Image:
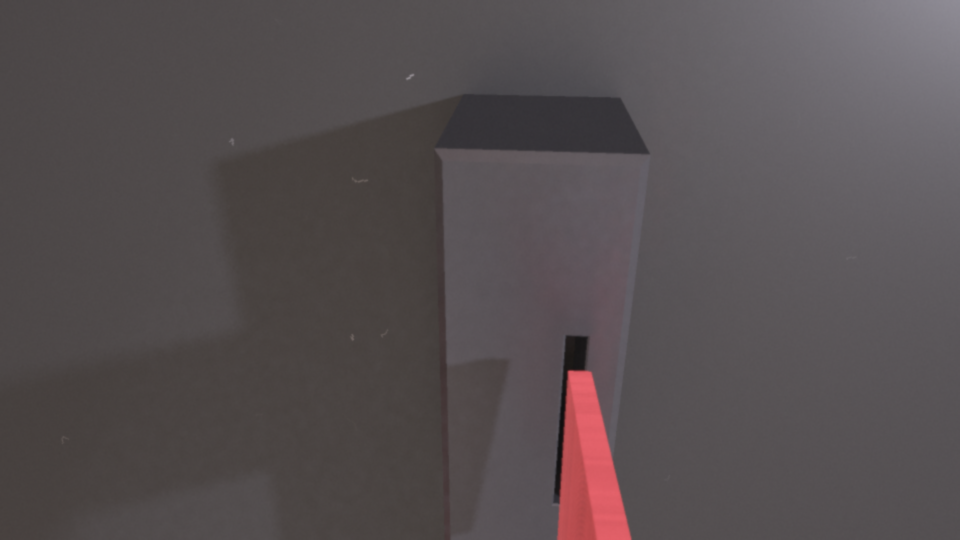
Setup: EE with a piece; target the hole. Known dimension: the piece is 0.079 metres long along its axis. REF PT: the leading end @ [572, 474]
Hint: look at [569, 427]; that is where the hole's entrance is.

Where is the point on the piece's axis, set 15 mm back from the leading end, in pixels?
[579, 523]
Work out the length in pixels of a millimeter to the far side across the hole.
3.4
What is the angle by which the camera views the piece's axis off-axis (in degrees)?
37°
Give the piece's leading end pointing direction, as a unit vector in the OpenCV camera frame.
[0.05, -0.33, 0.94]
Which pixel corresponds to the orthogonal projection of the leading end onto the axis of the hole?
[571, 474]
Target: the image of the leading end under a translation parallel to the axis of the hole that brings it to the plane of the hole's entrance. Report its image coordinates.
[569, 427]
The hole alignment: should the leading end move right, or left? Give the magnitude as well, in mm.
0 mm
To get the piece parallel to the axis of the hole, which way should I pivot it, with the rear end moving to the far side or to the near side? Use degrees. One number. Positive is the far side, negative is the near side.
7
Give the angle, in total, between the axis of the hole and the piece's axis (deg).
7°
